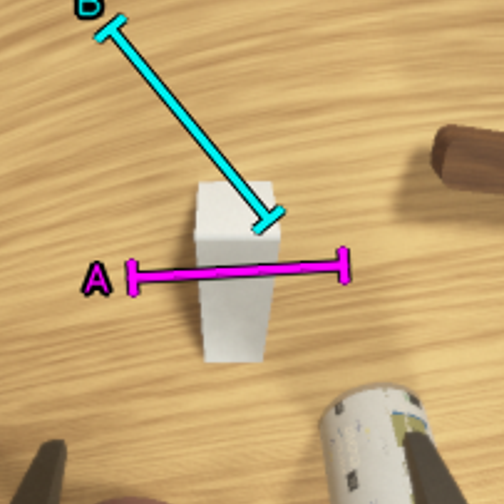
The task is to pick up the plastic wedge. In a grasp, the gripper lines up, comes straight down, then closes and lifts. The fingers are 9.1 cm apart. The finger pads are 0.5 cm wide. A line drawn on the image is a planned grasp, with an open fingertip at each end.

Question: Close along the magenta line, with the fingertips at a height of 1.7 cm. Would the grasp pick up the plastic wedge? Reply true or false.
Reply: true
